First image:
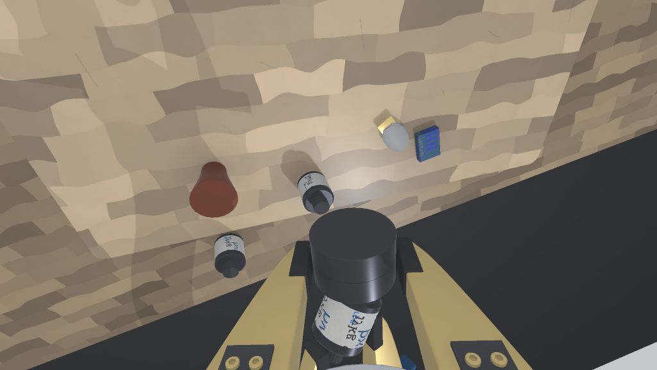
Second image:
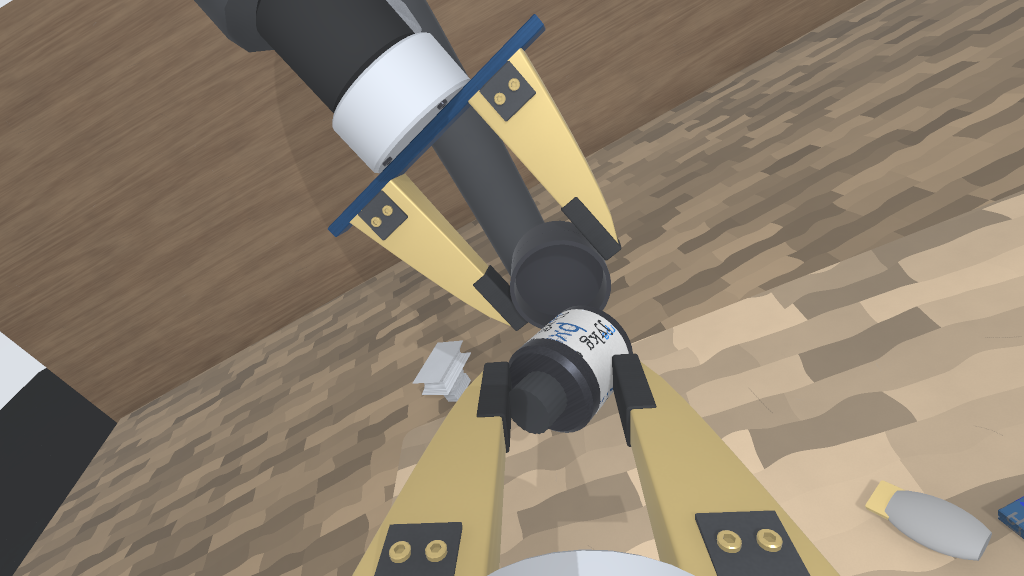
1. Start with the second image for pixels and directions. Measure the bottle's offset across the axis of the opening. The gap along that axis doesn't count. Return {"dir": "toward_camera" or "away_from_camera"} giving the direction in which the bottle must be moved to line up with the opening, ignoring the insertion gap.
{"dir": "toward_camera"}

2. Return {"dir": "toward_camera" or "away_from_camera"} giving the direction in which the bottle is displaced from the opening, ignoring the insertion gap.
{"dir": "away_from_camera"}

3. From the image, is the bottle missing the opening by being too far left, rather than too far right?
No

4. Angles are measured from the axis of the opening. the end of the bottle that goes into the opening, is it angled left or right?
right
